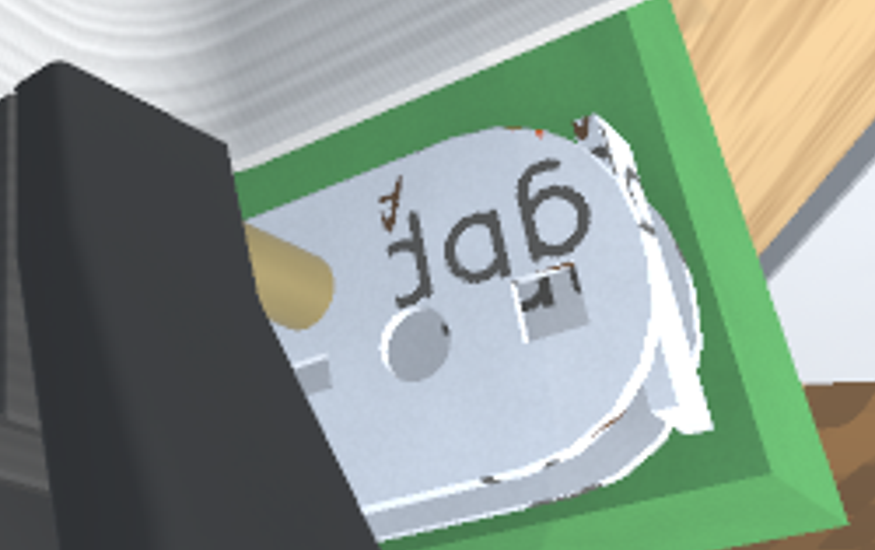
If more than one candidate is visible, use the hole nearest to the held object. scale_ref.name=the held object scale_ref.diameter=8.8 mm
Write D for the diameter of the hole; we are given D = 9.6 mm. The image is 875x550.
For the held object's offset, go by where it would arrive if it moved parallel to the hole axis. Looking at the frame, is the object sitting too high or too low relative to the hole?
Too low

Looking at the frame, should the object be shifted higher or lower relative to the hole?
Higher

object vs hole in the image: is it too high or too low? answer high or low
low
